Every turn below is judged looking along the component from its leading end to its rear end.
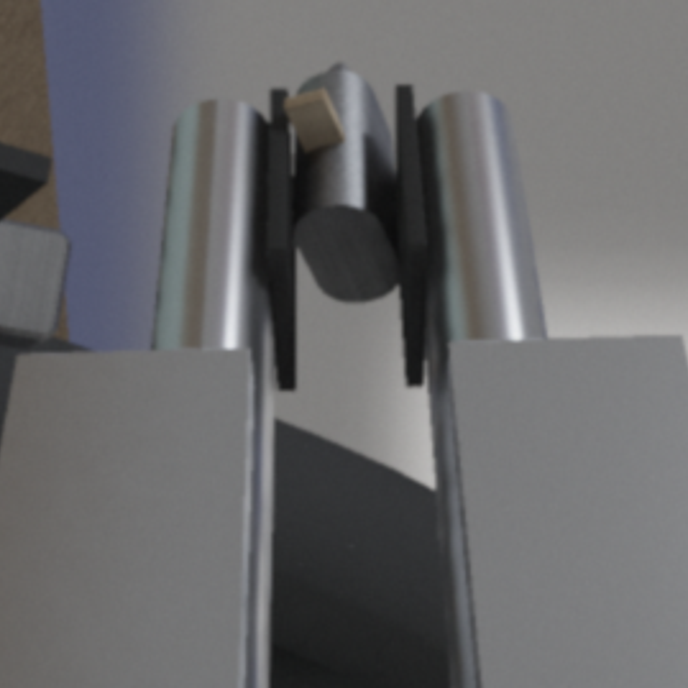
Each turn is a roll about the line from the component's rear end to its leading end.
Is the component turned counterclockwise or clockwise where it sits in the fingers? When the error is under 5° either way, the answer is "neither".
Clockwise
